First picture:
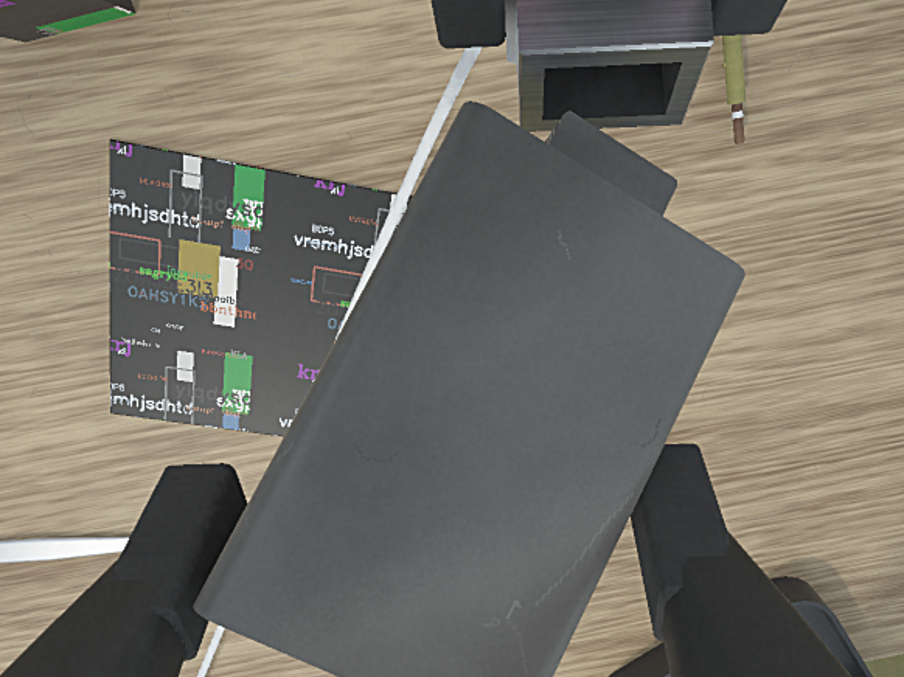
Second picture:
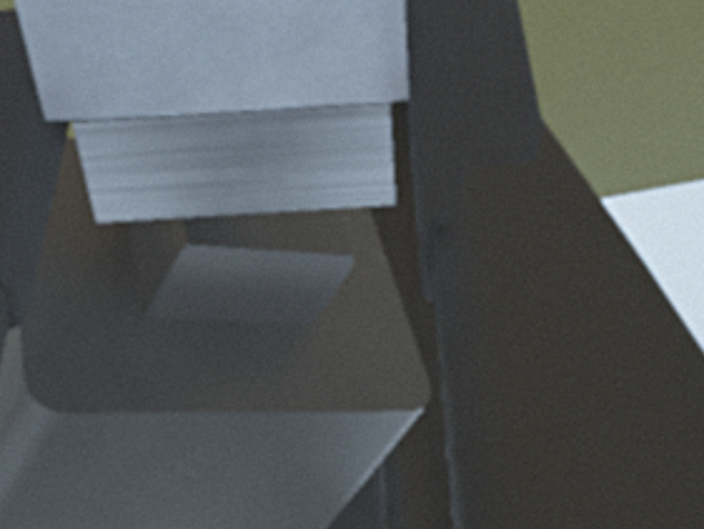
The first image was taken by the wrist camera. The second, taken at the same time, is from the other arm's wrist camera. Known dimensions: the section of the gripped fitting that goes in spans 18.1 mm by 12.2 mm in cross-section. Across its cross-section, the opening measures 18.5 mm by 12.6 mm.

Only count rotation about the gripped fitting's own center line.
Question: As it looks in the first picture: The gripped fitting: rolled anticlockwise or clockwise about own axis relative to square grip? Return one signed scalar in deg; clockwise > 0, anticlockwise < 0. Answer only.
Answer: 16

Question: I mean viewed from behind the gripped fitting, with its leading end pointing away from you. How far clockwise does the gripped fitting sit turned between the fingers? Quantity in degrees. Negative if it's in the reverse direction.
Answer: 16

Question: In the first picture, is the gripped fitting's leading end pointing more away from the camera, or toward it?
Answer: Away
